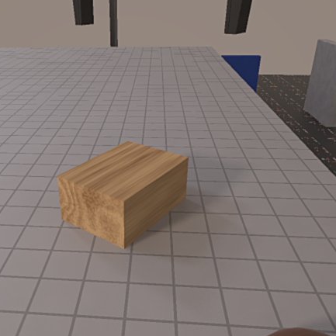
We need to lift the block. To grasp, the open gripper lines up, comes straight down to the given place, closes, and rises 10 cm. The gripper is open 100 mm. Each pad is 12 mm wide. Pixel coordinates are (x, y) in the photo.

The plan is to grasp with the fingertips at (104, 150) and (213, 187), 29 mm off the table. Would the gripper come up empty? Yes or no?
No
